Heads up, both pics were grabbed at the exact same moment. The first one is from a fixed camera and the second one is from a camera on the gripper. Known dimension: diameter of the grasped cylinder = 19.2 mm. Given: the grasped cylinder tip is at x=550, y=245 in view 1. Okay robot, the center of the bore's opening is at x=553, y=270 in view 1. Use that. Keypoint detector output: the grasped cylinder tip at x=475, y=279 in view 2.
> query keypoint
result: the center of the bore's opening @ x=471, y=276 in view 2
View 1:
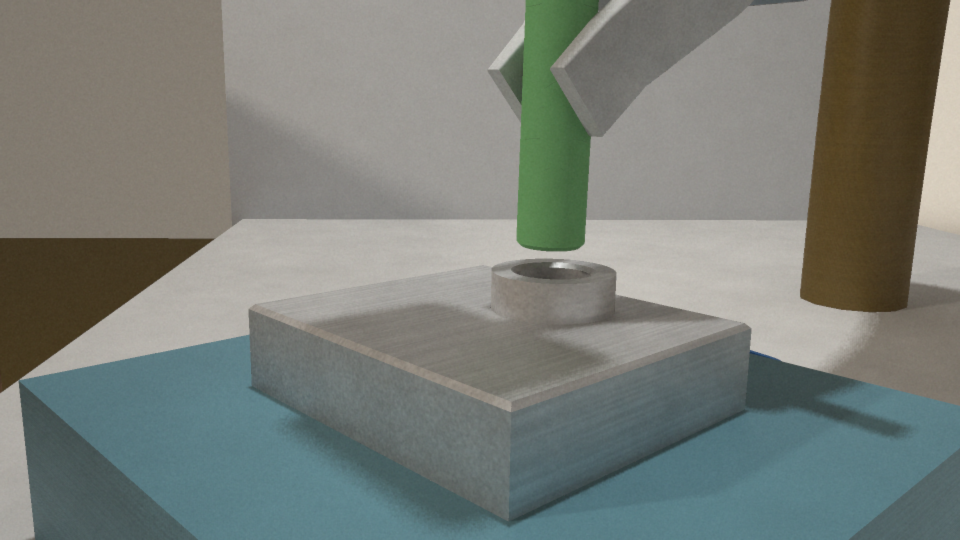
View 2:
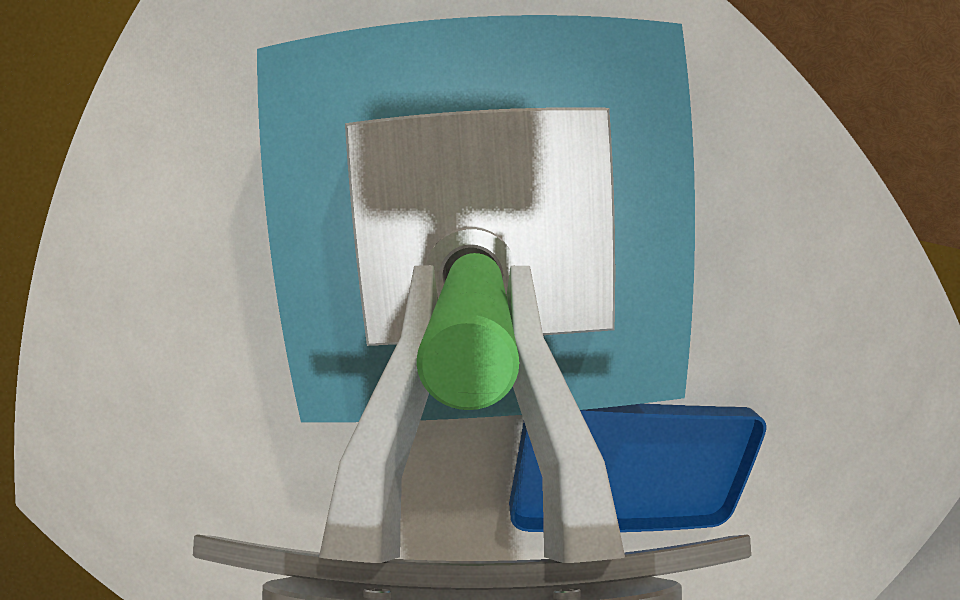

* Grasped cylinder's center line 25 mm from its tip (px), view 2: x=473, y=295
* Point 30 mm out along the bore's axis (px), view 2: x=470, y=294
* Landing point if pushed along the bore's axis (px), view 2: x=474, y=275
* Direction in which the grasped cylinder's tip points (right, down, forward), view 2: [0.02, -0.25, 0.97]
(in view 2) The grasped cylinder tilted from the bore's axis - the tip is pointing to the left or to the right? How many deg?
1 degree right
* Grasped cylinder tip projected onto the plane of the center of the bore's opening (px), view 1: x=549, y=269
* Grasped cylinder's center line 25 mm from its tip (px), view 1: x=554, y=156
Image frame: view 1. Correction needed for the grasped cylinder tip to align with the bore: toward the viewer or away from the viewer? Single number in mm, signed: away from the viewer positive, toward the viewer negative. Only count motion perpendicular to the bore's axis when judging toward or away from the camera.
-1
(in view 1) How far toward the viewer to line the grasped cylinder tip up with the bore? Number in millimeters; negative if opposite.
1
